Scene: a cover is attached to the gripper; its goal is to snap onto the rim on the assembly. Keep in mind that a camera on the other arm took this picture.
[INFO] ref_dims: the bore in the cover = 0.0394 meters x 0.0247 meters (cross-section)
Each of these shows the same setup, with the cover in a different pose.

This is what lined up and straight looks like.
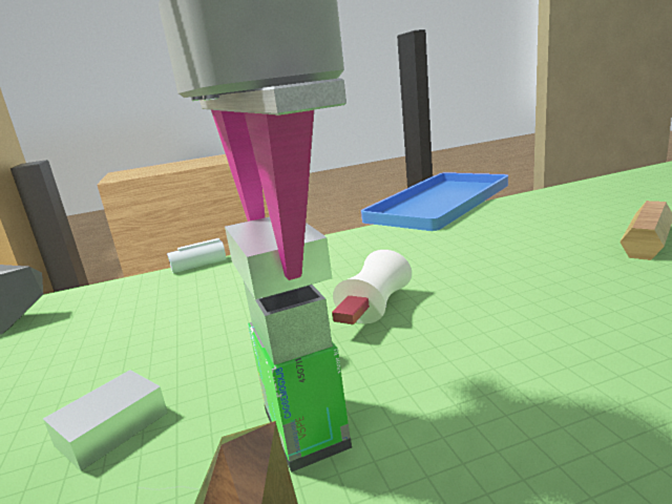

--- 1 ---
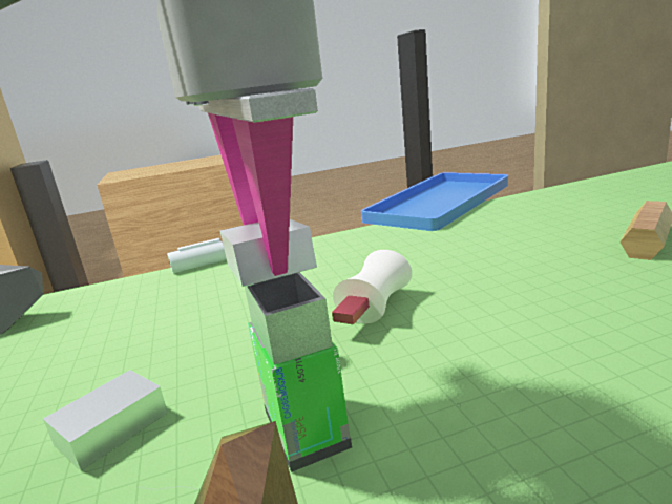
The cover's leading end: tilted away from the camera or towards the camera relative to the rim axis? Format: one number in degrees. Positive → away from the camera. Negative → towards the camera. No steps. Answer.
-8
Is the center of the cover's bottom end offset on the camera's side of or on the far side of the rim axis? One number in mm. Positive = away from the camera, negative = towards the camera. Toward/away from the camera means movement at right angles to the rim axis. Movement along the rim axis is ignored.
9.2
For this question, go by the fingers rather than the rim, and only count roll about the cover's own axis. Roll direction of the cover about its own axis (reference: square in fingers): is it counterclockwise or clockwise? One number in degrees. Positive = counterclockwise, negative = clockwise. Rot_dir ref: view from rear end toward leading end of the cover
0
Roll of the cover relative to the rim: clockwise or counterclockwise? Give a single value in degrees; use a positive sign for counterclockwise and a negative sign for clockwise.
-2
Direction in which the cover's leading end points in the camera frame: [0.17, 0.96, 0.22]

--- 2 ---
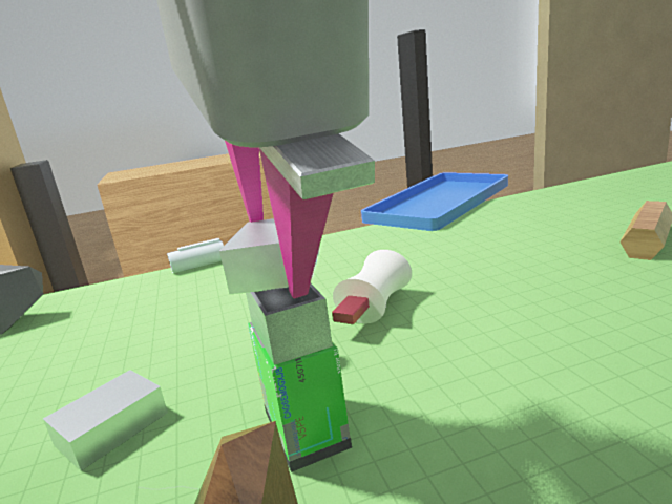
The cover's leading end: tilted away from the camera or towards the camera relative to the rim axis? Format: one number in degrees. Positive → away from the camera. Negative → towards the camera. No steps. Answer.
-4
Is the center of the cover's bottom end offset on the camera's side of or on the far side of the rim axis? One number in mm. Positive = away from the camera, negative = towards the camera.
-3.0
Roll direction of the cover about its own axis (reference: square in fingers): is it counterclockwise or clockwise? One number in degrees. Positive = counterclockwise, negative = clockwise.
-24
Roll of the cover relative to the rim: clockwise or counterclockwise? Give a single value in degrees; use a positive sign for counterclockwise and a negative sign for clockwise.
-24
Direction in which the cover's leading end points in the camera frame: [0.15, 0.95, 0.27]

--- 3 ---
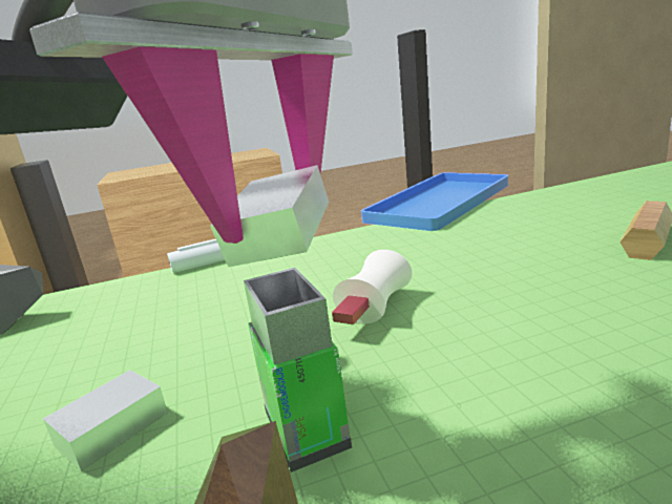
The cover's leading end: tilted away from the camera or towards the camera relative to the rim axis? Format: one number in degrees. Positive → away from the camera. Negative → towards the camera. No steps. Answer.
3
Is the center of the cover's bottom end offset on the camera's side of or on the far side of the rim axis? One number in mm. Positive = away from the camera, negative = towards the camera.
-5.5
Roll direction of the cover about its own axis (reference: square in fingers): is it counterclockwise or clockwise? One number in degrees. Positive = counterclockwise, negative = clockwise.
16
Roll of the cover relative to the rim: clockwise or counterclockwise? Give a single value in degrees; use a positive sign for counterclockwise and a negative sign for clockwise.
-32
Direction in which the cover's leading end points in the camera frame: [0.28, 0.87, 0.41]

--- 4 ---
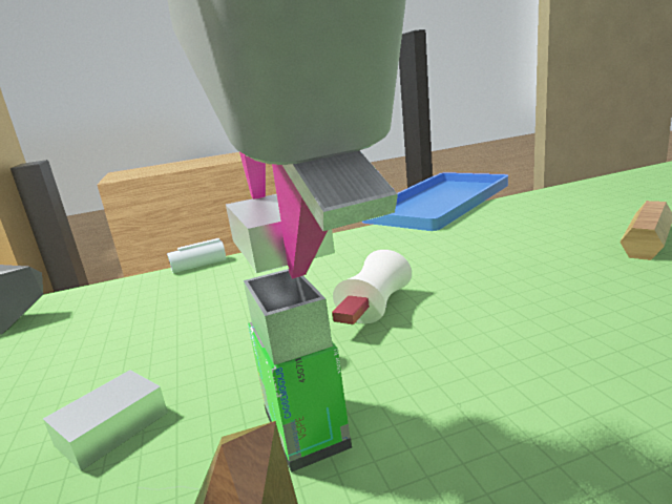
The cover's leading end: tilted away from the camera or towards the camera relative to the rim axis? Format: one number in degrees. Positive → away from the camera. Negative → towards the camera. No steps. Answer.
0
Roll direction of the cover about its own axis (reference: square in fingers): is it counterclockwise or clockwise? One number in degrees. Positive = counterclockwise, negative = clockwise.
0
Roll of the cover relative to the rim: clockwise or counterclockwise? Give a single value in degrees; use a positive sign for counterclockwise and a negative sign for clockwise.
0
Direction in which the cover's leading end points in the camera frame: [0.12, 0.94, 0.33]

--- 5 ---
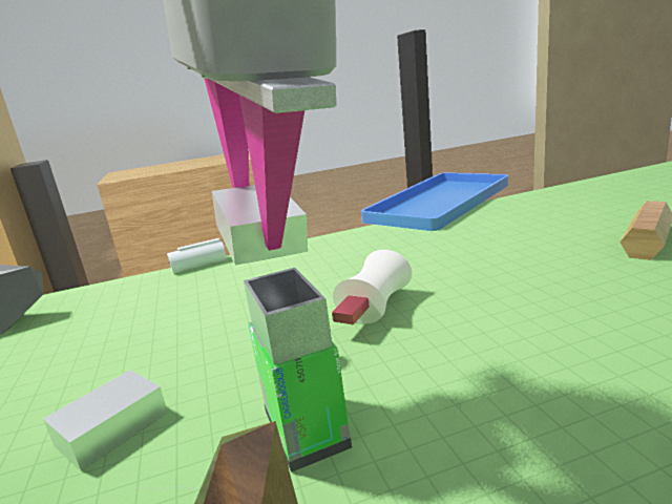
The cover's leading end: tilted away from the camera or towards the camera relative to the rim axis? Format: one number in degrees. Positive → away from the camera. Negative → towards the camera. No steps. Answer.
7
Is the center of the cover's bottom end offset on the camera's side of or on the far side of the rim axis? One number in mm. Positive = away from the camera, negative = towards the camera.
18.8
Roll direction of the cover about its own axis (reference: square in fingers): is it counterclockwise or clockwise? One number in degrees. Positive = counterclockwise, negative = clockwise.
-1
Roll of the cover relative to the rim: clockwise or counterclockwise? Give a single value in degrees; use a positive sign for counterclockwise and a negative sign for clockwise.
-1
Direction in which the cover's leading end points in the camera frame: [0.02, 0.90, 0.44]

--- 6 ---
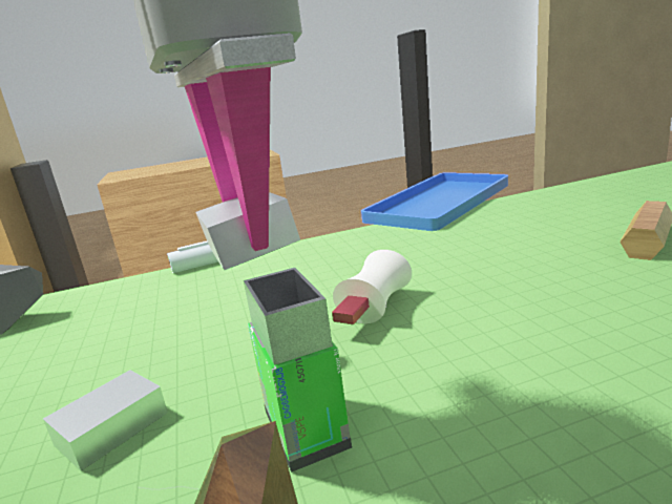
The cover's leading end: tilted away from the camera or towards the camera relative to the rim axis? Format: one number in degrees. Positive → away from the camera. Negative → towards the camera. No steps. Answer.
-3
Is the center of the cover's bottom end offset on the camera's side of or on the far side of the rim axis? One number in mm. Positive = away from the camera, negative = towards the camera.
4.8
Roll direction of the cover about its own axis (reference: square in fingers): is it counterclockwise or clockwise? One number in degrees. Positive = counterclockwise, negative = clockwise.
0
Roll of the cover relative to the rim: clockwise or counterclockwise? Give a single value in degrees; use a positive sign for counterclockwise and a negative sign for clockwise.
0
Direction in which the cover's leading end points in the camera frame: [0.28, 0.91, 0.30]

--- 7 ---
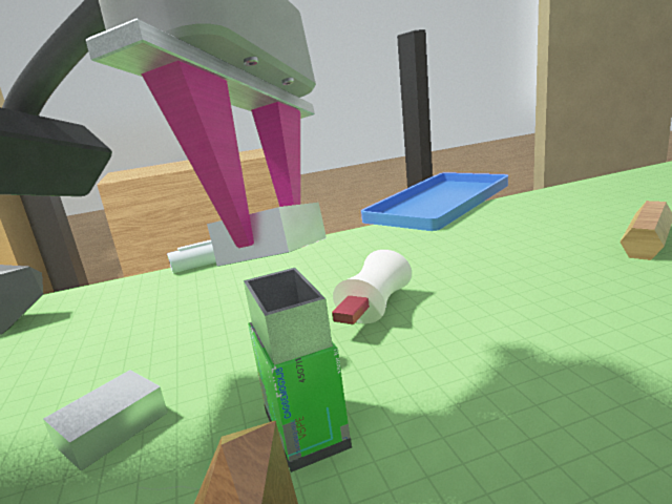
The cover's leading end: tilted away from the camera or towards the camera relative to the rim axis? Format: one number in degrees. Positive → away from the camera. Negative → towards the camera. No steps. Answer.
-16
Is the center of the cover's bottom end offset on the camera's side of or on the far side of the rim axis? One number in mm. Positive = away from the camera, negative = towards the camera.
4.4
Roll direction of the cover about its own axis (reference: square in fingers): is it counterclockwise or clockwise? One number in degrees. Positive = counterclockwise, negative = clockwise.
0
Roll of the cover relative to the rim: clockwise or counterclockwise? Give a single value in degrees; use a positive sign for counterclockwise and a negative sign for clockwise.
-36
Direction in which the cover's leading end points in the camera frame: [0.21, 0.97, 0.08]
